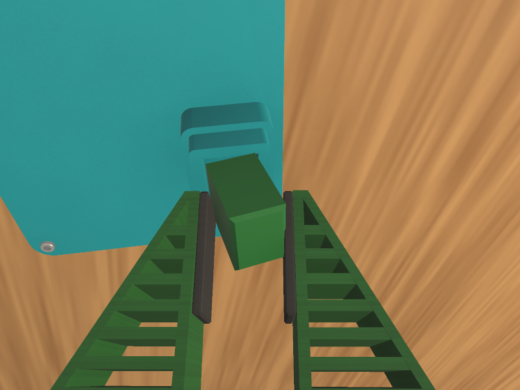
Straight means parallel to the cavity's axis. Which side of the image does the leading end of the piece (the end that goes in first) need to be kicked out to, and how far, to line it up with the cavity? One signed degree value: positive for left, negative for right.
-12°
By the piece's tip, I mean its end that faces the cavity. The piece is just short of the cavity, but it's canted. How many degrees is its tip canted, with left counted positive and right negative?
+12°
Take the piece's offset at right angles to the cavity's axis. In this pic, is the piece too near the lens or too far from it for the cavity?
Too near
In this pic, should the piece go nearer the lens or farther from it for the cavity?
Farther
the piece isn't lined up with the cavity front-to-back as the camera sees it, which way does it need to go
back, away from the camera
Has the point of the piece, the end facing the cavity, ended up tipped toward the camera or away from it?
Away from it
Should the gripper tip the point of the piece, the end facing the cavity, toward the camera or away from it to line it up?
Toward the camera
